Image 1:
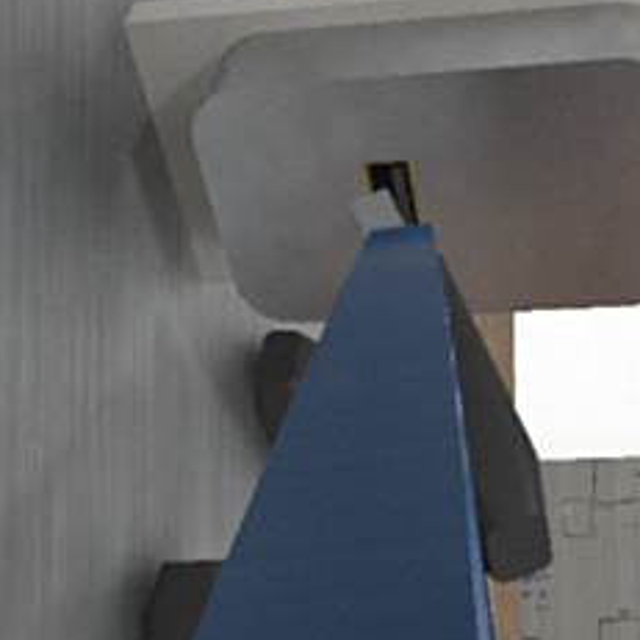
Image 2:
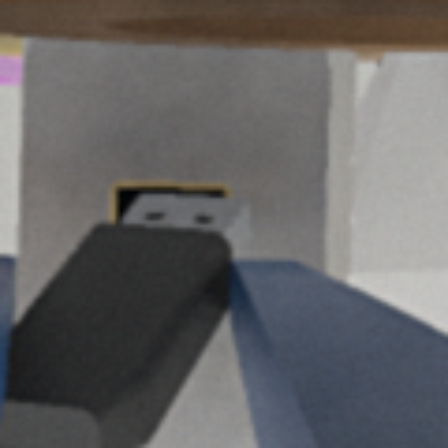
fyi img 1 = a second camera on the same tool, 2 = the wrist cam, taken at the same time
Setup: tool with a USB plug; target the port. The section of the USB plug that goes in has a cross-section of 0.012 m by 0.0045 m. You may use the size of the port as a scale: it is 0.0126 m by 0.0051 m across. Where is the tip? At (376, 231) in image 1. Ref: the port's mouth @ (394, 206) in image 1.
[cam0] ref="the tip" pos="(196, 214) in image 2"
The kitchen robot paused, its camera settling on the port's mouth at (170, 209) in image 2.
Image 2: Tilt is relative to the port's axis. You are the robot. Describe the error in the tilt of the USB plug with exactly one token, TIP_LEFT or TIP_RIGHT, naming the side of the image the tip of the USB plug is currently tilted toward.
TIP_RIGHT

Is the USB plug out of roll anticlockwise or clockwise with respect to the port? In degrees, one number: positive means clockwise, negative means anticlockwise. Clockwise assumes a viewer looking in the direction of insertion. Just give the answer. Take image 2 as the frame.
-1

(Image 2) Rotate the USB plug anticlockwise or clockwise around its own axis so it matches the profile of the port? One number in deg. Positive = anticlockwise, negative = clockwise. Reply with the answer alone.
-1

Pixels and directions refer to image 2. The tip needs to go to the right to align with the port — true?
no

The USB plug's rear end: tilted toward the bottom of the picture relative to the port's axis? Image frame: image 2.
yes

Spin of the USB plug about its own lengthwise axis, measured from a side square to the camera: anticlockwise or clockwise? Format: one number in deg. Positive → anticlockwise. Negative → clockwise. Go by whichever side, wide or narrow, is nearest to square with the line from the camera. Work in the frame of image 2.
35
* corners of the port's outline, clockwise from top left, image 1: (365, 163), (407, 160), (423, 247), (382, 249)
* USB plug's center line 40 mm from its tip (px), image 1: (500, 505)
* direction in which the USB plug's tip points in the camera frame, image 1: [-0.32, -0.72, 0.61]
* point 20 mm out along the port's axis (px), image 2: (151, 217)
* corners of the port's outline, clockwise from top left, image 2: (115, 185), (226, 189), (225, 233), (114, 230)
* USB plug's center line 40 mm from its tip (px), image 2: (66, 403)
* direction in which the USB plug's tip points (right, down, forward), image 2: [0.35, -0.41, 0.84]
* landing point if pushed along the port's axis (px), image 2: (205, 210)
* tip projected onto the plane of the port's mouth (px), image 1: (389, 178)
